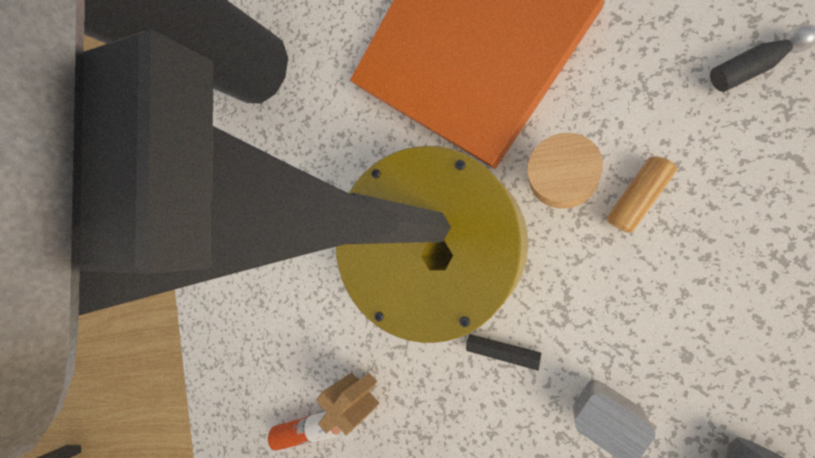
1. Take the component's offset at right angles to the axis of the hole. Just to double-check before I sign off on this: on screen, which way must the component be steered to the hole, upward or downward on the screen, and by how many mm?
Downward, 18.3 mm
